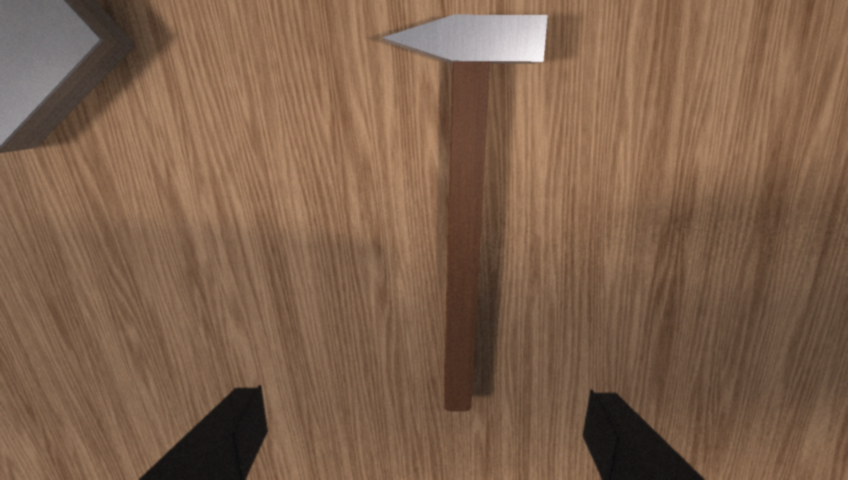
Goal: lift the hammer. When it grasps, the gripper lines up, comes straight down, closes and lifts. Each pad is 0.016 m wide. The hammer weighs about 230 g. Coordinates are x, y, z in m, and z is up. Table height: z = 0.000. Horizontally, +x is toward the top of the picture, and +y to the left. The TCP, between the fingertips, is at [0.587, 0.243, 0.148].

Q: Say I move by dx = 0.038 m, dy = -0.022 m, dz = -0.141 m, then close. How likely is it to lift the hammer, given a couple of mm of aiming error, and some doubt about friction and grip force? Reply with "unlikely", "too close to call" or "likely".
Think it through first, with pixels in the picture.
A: Open fingertips: [385, 178] and [545, 180]
Their height above the table: 0.007 m
Way in: clear.
The fingers overlap it by 0.008 m from their tips.
Width at the pads: 0.017 m
Once gripped, the pads press on it head-on.
Weight: about 230 g
Center of mass: [474, 79], 0.053 m horizontally from the middle of where it's gripped
The pads can hold that.
Answer: likely

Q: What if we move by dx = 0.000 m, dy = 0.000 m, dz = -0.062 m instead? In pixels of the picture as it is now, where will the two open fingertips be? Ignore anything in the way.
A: [318, 304] and [533, 307]

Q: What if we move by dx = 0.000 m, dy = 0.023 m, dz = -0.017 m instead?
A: [213, 370] and [494, 373]

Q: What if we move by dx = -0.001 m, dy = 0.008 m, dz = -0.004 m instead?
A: [243, 402] and [554, 406]

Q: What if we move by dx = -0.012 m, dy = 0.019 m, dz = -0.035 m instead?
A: [251, 365] and [495, 369]

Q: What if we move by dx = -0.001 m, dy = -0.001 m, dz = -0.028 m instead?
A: [298, 353] and [560, 356]

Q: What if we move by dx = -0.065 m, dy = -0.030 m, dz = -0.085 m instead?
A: [395, 395] and [569, 397]

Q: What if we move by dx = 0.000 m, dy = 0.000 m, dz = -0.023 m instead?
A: [290, 359] and [561, 363]
